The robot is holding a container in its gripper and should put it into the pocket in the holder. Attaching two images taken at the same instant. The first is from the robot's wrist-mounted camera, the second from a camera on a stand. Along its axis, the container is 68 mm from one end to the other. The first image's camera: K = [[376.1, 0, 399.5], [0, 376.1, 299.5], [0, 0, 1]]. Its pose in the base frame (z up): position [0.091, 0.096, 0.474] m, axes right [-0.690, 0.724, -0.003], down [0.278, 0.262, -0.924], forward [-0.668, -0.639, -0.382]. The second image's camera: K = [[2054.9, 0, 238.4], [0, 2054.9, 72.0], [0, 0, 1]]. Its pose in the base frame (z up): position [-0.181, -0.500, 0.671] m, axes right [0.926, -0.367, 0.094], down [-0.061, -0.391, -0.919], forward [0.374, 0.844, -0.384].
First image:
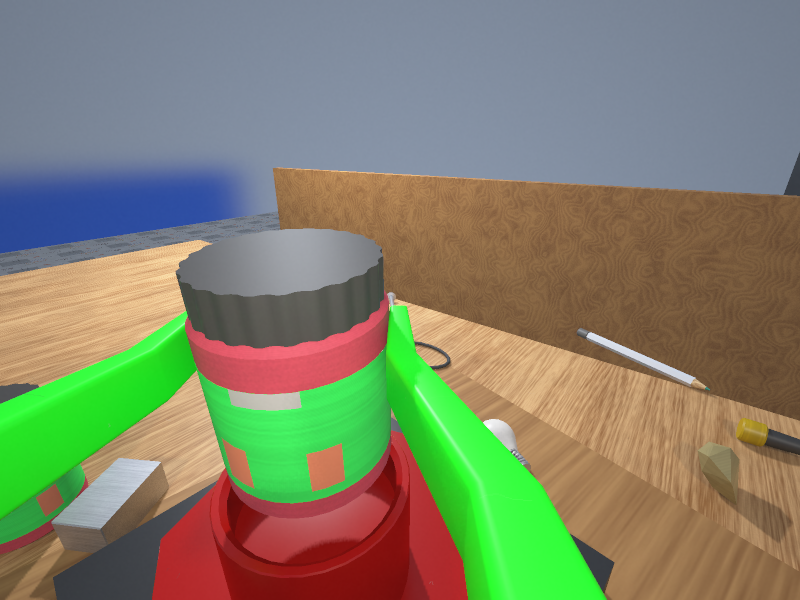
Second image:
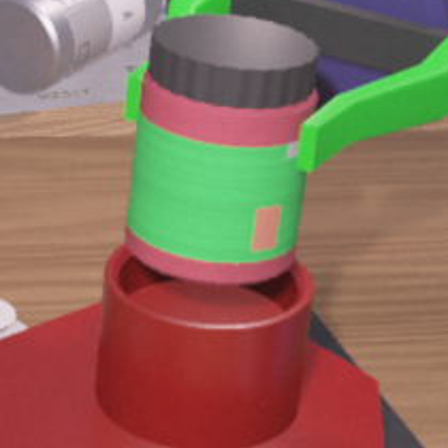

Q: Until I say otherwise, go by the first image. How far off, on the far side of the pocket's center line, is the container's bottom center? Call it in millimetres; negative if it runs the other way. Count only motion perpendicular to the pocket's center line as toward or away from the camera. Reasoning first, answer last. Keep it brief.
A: The first image: bottom at (313, 447), pocket at (314, 475)
The second image: bottom at (208, 250), pocket at (209, 276)
Let g be the gap along the axis, d the offset away from the first image's camera, and s the offset to the right in the first image
s ≈ 0.6 mm
In the first image it looks 8.6 mm out along the axis: 0.69 g + 0.72 d = 8.6
In the second image it looks 7.6 mm out along the axis: 0.88 g - 0.47 d + 0.05 s = 7.6
Solving: g = 9.9 mm, d = 2.4 mm
Answer: 2.4
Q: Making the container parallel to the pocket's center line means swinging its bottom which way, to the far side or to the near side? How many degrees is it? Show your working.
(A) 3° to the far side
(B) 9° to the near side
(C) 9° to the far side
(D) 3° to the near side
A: If it were straight, the container would be seen about 47° from end-on
It's seen about 44° from end-on
Its back end leans 47 - 44 = 3° to the near side, so its bottom points to the far side
Answer: D
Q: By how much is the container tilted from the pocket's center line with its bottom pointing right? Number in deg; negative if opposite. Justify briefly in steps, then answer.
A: Bottom at (313, 447)
50 mm back along its center line: (294, 315)
If it were straight, that would be at (297, 310)
The difference has a component of 3.3 px left
At about 3.73 px/mm, that's 3.3 / 3.73 = 0.9 mm
Its back end leans asin(0.9 / 50) = 1° that way, so its bottom points right
Answer: 1
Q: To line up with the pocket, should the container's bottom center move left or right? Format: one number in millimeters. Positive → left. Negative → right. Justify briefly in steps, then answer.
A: Bottom at (313, 447), pocket at (314, 475)
Gap along the axis ≈ 9.9 mm
Pushed straight in, it lands at (315, 469)
Its miss has a component of 1.9 px right
Scale that way ≈ 3.07 px/mm
Offset = 1.9 / 3.07 = 0.6 mm
Answer: 0.6
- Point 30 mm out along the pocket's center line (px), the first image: (305, 402)
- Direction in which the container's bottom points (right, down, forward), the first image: [0.00, 0.90, 0.44]
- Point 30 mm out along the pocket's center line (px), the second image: (218, 188)
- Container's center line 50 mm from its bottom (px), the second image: (228, 96)
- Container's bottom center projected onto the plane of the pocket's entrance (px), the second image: (206, 279)
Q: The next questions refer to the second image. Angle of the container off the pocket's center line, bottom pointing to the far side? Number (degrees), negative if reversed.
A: -3
